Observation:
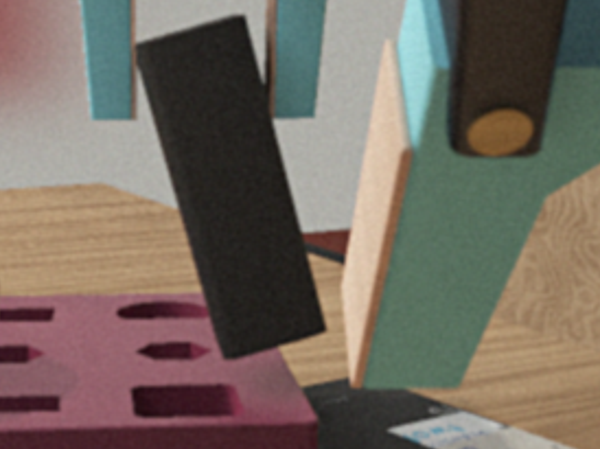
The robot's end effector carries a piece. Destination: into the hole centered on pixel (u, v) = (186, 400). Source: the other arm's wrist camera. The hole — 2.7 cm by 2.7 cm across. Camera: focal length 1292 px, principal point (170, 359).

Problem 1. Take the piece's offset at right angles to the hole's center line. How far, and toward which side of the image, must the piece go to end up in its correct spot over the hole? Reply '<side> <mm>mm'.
left 20.9mm

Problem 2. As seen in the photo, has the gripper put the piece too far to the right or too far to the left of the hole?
It has put it too far to the right.

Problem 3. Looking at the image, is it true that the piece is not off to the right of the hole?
No

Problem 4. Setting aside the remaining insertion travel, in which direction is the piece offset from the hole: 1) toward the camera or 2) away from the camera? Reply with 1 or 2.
2

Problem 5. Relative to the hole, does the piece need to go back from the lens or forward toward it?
Forward toward the lens, 11.8 mm.

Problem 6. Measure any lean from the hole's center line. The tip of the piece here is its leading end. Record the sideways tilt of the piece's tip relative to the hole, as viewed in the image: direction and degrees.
Right, 16°

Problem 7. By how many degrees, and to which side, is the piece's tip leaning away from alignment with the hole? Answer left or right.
16 degrees, right
